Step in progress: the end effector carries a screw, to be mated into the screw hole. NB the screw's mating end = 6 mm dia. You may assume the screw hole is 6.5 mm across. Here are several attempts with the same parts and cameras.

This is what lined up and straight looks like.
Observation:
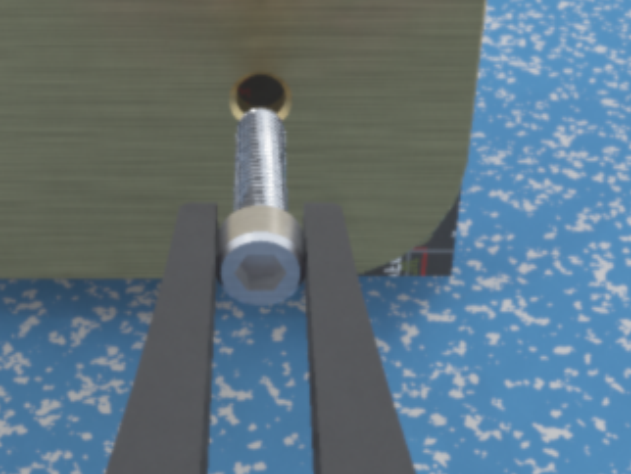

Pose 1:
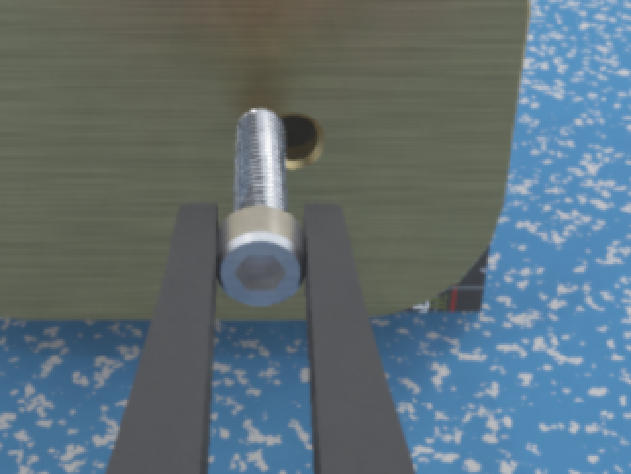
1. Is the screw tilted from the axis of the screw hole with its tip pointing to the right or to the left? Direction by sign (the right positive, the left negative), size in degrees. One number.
0

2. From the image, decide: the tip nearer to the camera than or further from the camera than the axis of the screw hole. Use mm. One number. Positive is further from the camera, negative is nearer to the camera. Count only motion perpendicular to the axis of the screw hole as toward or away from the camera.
-2.5

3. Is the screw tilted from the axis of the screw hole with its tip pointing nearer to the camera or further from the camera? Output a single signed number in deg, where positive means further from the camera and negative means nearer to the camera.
0

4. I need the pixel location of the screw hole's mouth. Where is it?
(292, 141)

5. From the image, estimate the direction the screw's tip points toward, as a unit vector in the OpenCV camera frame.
[0.00, -0.58, 0.81]

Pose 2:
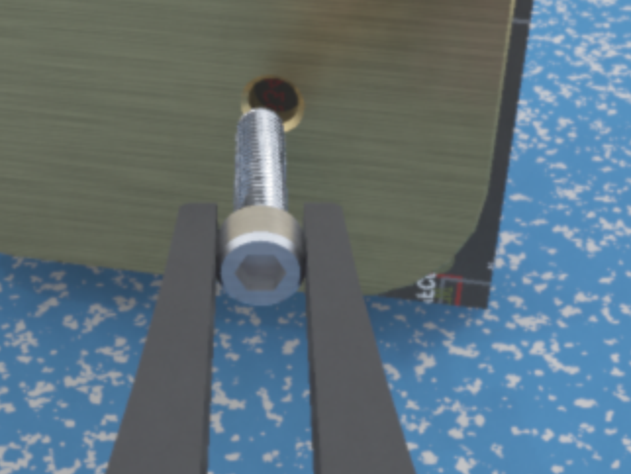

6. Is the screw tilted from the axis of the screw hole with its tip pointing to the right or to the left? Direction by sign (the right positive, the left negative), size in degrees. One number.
-11

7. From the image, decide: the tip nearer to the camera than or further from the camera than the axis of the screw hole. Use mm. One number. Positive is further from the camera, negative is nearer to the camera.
1.9

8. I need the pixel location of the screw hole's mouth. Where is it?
(272, 104)

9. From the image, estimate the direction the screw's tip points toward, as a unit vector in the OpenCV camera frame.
[0.00, -0.58, 0.81]

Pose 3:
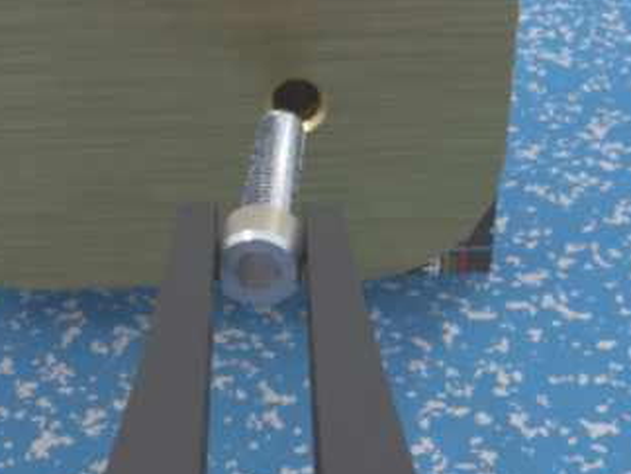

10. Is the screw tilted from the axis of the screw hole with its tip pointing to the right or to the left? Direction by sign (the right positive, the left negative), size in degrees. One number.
5

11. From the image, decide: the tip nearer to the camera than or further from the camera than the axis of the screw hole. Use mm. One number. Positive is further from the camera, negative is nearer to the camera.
-0.4

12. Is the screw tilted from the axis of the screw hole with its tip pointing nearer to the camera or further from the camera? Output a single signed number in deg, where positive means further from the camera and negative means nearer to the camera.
1

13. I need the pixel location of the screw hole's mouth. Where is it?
(296, 104)

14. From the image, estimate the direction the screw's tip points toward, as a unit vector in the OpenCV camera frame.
[0.10, -0.57, 0.82]

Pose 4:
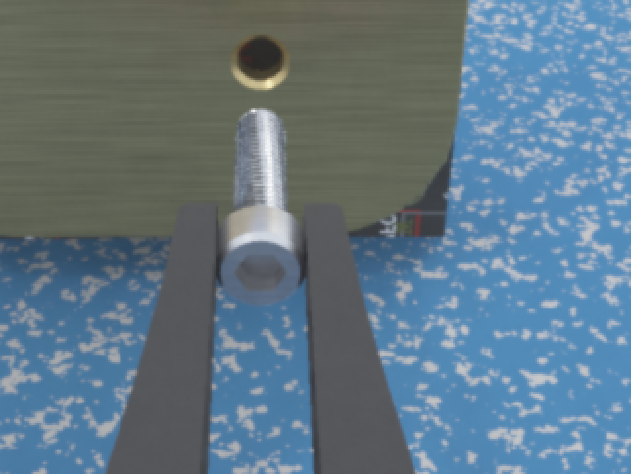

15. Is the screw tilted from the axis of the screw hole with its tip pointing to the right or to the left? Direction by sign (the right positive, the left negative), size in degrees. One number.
0

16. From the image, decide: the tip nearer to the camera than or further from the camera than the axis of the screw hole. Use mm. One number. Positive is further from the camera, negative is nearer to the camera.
-0.1

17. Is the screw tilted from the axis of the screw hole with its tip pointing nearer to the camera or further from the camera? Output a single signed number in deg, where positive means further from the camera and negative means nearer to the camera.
0

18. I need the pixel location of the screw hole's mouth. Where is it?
(260, 62)

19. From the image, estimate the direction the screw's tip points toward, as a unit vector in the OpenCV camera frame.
[0.00, -0.58, 0.81]

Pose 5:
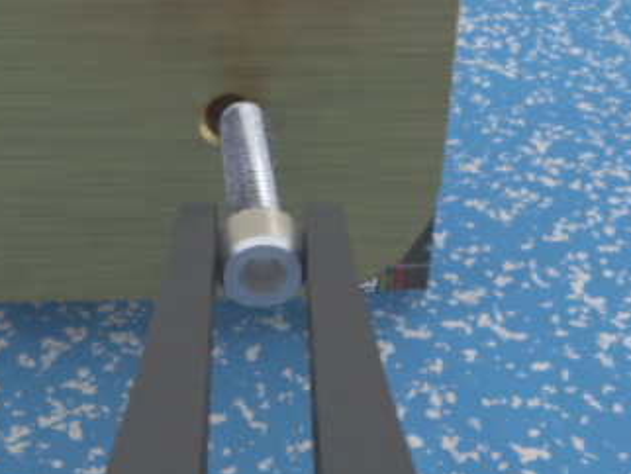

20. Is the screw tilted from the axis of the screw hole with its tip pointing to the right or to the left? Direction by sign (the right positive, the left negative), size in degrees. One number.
-3

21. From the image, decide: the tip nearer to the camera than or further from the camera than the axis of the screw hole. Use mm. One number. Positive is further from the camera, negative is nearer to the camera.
-1.5

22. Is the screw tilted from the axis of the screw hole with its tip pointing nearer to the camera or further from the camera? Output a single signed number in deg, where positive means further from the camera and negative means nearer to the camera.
-2

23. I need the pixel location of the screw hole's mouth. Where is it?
(229, 120)

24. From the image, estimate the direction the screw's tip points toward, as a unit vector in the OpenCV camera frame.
[-0.08, -0.62, 0.78]

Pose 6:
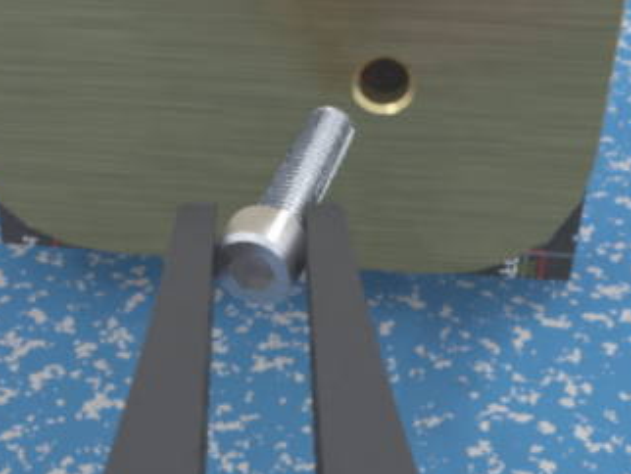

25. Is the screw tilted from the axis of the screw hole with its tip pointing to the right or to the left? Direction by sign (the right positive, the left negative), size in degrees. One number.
12

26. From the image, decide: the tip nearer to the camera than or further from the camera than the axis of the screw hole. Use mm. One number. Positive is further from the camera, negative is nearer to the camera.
2.8

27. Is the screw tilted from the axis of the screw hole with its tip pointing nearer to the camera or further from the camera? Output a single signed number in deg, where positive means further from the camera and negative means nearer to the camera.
-3

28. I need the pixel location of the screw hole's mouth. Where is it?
(383, 85)

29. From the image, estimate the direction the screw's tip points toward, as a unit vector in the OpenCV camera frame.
[0.31, -0.58, 0.75]

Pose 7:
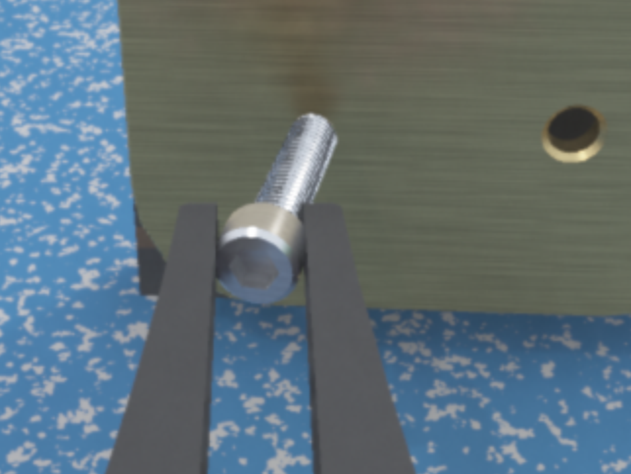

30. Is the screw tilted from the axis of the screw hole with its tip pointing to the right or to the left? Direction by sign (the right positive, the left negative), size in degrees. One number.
10

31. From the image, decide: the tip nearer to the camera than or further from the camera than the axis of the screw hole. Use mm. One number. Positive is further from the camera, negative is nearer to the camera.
-8.2

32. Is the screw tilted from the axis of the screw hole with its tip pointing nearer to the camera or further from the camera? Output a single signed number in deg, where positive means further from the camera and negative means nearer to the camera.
3

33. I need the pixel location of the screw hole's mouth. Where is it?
(574, 133)

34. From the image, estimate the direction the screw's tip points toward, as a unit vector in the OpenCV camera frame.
[0.24, -0.54, 0.80]
